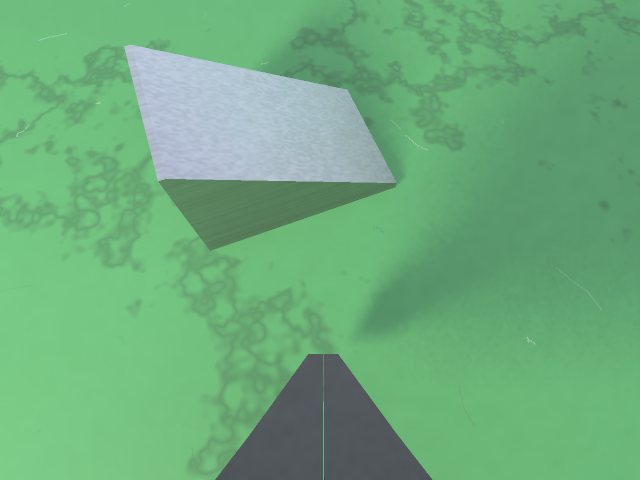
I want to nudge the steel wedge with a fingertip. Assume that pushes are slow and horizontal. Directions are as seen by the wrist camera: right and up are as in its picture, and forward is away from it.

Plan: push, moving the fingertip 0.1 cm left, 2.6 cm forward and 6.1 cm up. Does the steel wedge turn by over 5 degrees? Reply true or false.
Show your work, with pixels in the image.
The push goes from (323, 368) to (320, 170).
In the image, it goes mostly up.
The center of mass is at (251, 149). Projected to the push's height, it's at (253, 156).
The push's line passes right of the center of mass.
Pushing up, right of the center of mass, turns it counterclockwise.
Answer: true

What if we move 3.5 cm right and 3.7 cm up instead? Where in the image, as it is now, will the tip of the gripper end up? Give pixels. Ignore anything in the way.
(445, 236)
